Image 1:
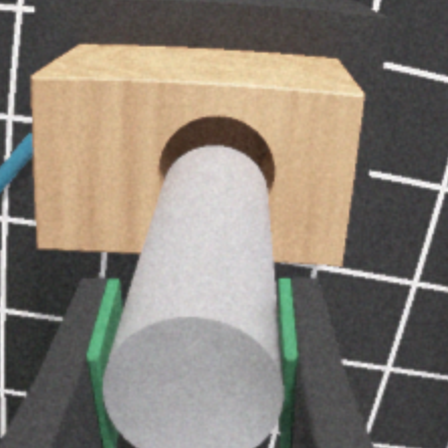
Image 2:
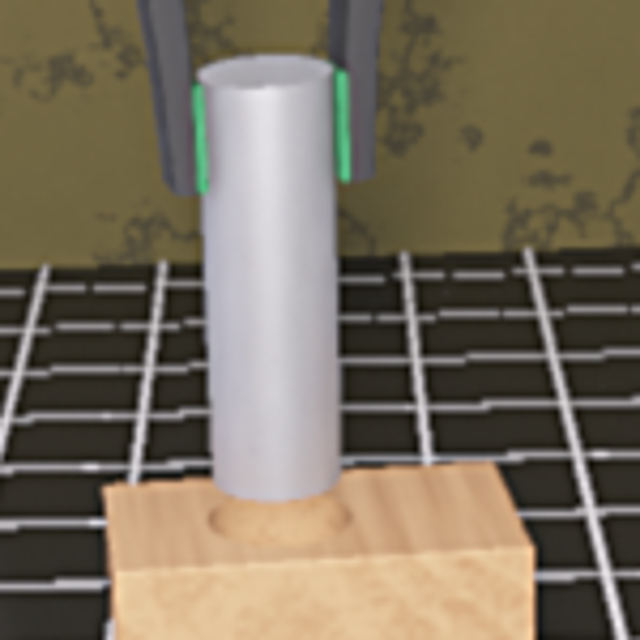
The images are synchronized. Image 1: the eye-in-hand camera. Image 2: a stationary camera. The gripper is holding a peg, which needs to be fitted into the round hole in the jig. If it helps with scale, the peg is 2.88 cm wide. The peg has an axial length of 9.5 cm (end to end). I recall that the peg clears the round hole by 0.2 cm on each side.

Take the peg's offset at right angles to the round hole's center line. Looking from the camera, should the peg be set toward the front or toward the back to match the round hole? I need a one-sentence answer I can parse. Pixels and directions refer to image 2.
It should be set toward the front.
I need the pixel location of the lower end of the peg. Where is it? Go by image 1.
(214, 196)
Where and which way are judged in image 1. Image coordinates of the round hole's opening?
(216, 172)
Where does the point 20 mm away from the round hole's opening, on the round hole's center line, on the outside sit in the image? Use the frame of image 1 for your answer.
(213, 195)
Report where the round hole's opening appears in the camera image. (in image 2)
(279, 518)
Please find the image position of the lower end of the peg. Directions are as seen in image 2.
(276, 476)
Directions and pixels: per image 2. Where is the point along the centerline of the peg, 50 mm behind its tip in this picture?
(270, 268)
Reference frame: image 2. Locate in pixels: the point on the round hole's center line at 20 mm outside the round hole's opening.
(277, 436)
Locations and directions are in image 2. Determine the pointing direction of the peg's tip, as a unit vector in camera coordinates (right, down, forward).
[0.09, 0.92, 0.38]
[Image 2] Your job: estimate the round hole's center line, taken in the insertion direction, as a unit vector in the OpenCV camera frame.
[0.09, 0.92, 0.38]
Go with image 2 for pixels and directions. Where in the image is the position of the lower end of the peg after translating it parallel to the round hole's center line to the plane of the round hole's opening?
(277, 510)
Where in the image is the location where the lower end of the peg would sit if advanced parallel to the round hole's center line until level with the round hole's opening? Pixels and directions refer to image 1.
(215, 186)
